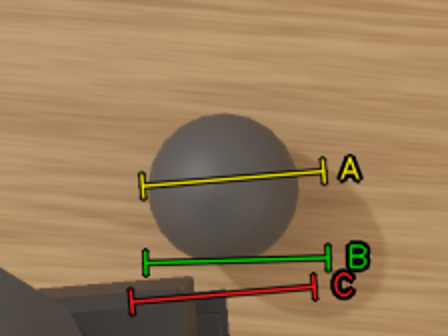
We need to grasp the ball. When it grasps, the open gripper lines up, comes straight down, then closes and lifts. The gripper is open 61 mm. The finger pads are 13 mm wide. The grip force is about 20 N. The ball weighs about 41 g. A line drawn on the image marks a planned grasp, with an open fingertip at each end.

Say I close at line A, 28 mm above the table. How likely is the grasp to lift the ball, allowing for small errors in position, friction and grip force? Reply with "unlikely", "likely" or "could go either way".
likely
